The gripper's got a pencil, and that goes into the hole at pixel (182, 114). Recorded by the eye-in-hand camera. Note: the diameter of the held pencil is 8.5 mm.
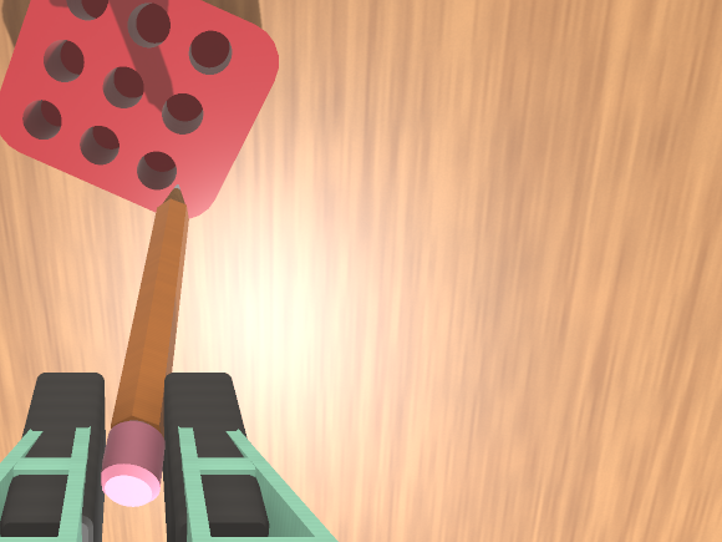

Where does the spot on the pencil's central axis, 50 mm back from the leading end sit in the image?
(158, 302)
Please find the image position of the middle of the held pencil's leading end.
(177, 185)
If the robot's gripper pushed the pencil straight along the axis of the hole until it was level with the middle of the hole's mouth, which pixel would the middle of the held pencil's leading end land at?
(181, 165)
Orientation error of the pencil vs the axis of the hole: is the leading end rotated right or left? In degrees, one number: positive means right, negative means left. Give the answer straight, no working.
1
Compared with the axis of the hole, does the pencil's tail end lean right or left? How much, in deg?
left, 1°
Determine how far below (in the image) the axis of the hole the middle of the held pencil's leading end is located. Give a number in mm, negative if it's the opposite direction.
15.7
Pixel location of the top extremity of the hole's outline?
(183, 93)
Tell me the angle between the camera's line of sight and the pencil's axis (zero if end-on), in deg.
27°
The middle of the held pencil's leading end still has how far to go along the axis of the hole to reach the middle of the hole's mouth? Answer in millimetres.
Unclear from nearly end-on: roughly 12 to 31 mm. A look from the side would help.
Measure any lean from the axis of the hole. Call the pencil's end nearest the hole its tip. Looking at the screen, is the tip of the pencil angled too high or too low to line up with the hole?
Too high
